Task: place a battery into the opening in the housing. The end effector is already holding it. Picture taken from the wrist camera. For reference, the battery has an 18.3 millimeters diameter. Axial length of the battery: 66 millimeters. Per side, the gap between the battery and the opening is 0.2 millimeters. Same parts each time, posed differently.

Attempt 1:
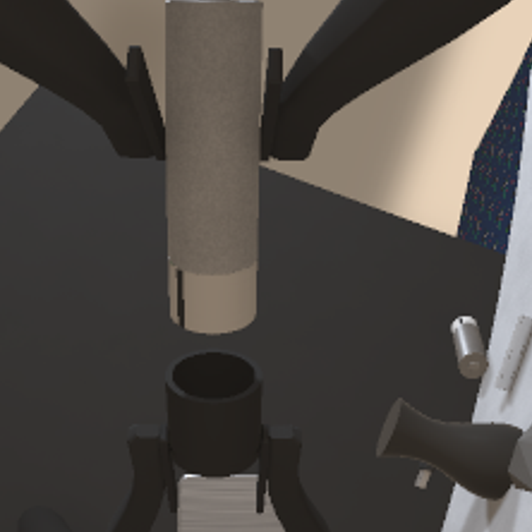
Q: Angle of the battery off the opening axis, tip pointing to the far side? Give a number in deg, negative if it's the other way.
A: 0

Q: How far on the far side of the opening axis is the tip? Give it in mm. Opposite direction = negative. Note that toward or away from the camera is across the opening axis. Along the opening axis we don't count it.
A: 0.0

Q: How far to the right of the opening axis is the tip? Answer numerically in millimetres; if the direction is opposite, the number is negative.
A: 0.0
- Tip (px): [213, 313]
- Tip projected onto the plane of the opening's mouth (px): [213, 374]

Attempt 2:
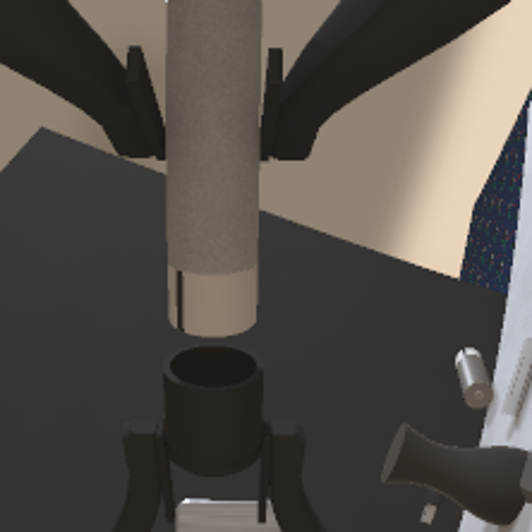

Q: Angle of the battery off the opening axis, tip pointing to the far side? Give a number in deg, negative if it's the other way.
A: 1

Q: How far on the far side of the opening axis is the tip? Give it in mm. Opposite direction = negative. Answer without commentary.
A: 0.0

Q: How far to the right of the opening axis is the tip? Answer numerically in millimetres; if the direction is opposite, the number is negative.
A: 0.0
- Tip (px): [212, 319]
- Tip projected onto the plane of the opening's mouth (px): [213, 365]

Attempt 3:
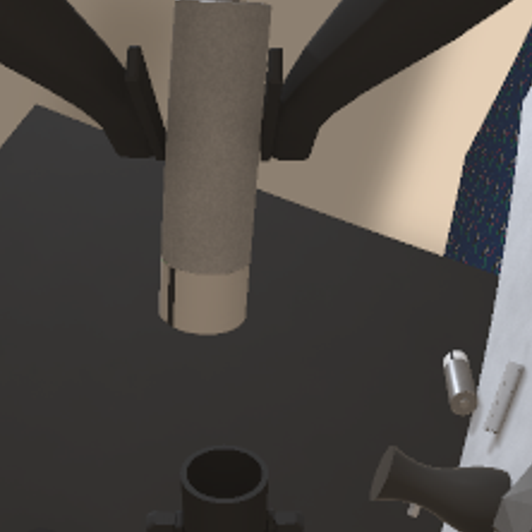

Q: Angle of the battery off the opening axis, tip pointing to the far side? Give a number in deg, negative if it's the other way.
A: -1

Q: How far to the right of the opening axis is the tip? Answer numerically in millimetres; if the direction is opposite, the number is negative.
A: -4.5
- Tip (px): [202, 314]
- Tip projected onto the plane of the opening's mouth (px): [206, 472]

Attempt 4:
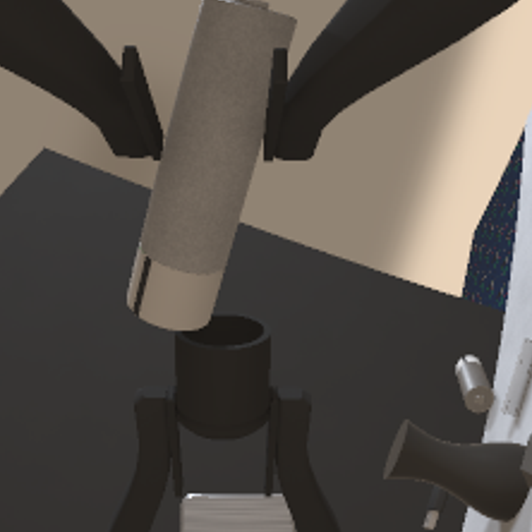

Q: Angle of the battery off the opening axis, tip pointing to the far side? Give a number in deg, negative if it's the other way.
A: 8

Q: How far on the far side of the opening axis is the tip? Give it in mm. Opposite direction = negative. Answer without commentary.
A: -6.0

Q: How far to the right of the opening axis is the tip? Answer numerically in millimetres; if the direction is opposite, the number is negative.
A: -11.9
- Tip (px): [168, 308]
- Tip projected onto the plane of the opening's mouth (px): [169, 340]

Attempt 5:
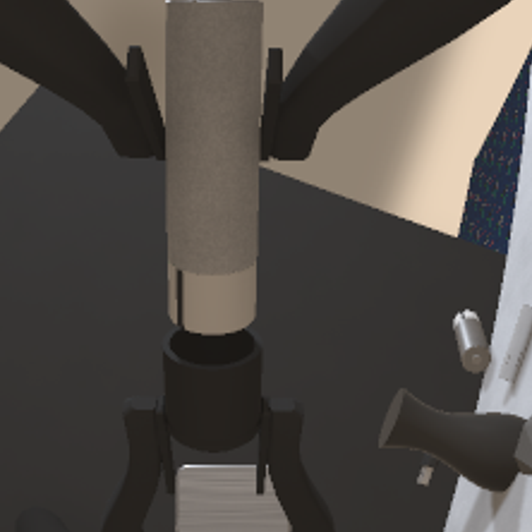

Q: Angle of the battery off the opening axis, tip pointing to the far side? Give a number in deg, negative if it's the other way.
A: 0

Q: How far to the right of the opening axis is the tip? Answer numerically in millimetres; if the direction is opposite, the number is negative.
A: 0.1
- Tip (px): [212, 314]
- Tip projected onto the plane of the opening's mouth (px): [212, 342]

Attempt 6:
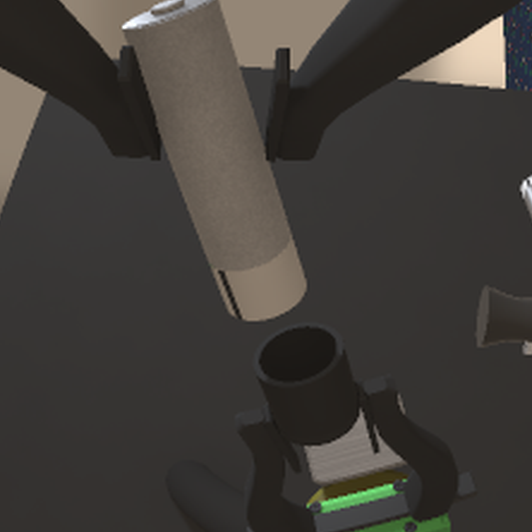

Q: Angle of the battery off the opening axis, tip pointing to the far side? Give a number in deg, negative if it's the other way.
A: 0

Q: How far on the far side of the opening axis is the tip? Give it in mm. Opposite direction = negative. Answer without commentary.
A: 1.3

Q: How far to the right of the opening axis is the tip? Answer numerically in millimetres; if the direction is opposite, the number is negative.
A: -2.4
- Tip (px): [266, 294]
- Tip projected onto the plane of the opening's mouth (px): [286, 352]

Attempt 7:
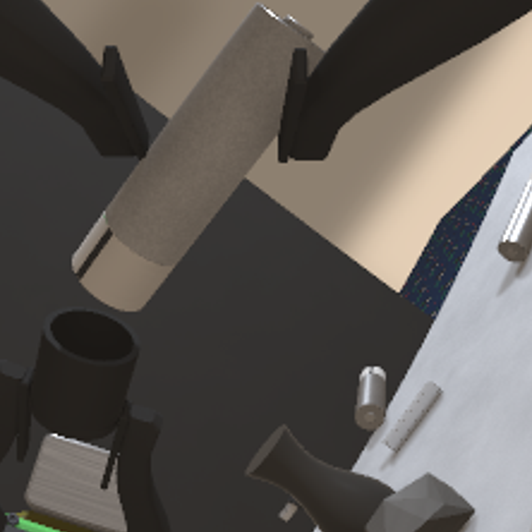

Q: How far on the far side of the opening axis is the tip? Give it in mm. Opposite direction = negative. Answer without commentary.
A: 1.8

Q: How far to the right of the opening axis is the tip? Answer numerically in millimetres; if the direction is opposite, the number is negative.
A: 0.4
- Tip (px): [108, 281]
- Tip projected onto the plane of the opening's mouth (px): [95, 330]

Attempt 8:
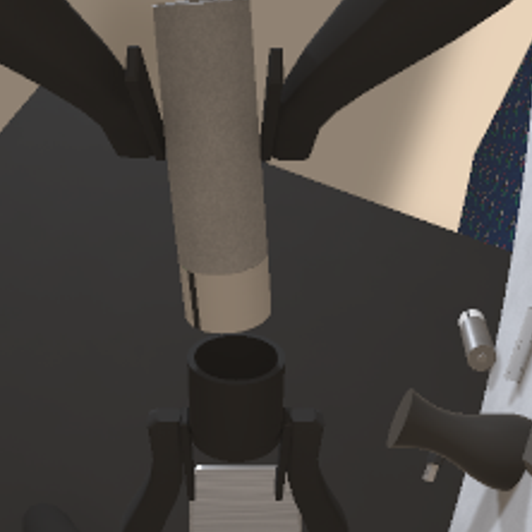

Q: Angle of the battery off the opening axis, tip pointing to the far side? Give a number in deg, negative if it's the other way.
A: 0

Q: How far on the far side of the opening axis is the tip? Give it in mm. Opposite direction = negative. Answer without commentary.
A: -0.9

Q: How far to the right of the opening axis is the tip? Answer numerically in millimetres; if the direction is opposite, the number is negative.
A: -1.7
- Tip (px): [228, 312]
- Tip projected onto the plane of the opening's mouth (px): [228, 358]
